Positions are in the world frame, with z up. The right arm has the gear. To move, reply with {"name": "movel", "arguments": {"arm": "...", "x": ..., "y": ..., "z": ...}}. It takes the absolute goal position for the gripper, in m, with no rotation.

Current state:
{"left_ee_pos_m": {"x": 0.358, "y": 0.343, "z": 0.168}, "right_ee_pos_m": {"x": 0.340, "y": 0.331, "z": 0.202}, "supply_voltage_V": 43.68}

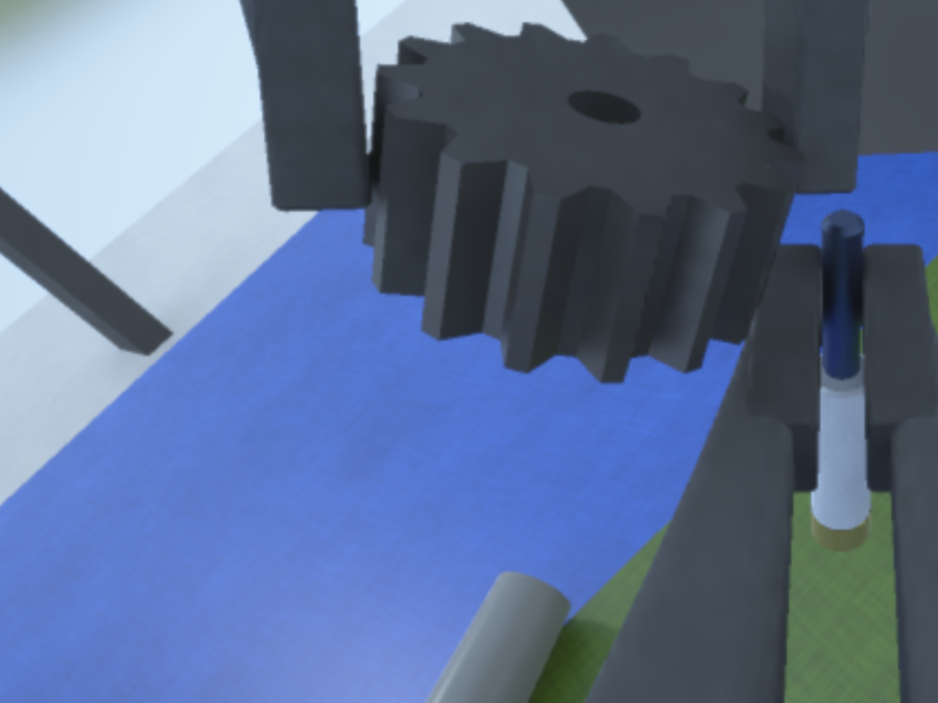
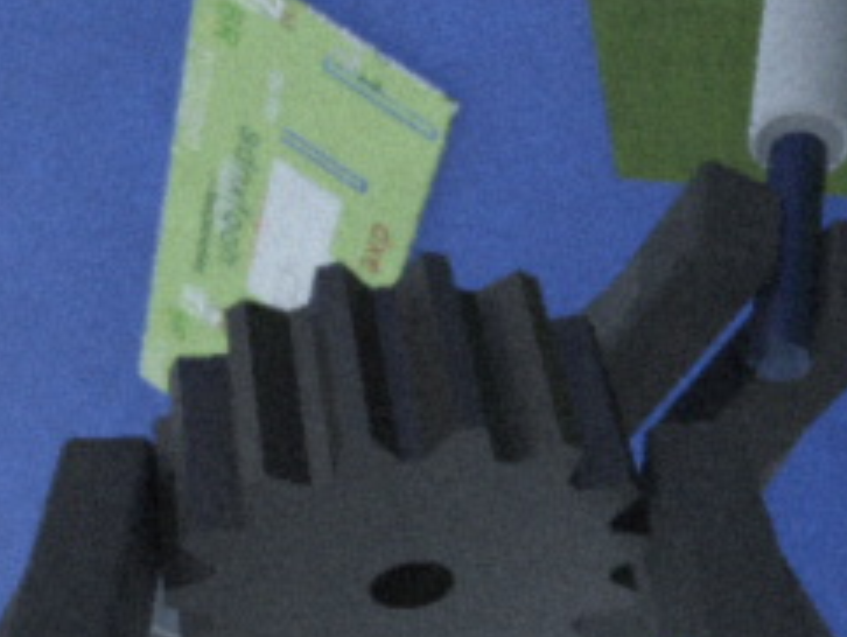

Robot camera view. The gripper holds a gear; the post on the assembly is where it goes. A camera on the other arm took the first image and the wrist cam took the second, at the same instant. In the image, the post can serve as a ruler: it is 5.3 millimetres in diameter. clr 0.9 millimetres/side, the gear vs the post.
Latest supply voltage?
43.68 V
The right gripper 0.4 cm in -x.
{"name": "movel", "arguments": {"arm": "right", "x": 0.336, "y": 0.331, "z": 0.202}}
